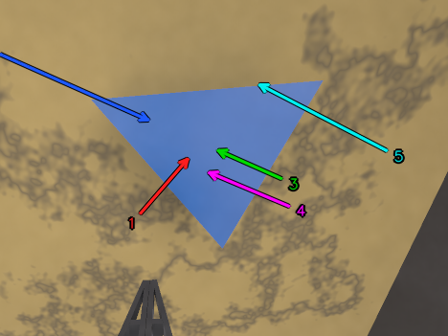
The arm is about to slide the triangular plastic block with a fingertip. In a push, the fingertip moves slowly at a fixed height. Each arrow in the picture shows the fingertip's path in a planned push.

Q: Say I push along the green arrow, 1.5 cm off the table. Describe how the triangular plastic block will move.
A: It slides along with almost no turn.
